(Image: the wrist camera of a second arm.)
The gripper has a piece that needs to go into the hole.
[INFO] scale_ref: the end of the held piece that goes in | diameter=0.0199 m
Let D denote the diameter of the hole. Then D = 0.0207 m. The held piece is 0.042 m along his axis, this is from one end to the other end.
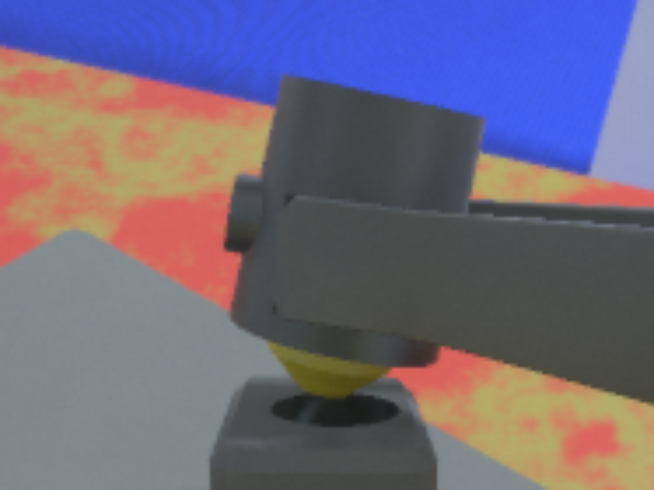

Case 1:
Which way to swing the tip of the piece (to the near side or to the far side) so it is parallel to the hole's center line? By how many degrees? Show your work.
If it were straight, the piece would be seen about 76° from end-on
It's seen about 74° from end-on
Its back end leans 76 - 74 = 2° to the near side, so its tip points to the far side
Answer: 2° to the near side
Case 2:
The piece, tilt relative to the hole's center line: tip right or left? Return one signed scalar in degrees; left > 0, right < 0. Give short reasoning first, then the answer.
Tip at (322, 388)
30 mm back along its center line: (364, 190)
If it were straight, that would be at (324, 185)
The difference has a component of 39.9 px right
At about 6.91 px/mm, that's 39.9 / 6.91 = 5.8 mm
Its back end leans asin(5.8 / 30) = 11° that way, so its tip points left
Answer: 11
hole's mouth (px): (335, 408)
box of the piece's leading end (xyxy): [297, 379, 348, 397]
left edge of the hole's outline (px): (270, 408)
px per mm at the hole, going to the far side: 1.6
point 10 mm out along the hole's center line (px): (336, 345)
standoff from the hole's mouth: 3.2 mm
